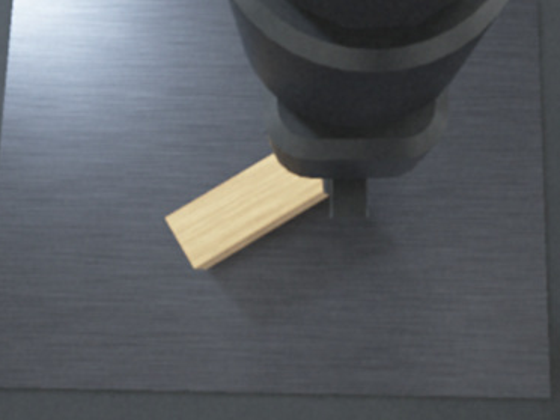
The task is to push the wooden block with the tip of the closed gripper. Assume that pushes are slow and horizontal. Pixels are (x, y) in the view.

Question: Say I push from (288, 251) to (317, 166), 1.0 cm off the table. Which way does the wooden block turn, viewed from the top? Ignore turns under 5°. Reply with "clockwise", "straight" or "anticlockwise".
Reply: anticlockwise
